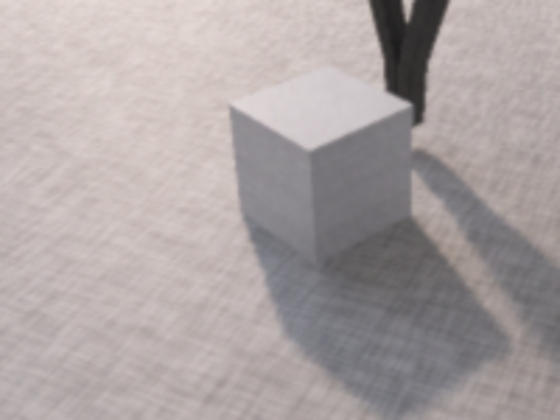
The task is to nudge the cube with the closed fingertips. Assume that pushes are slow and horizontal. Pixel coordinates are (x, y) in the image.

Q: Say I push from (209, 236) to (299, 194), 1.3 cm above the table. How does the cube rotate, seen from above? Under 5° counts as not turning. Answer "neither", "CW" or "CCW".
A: neither

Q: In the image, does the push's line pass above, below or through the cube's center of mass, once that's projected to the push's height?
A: Through it

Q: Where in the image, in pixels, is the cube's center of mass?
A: (322, 160)

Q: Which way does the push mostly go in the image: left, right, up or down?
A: right
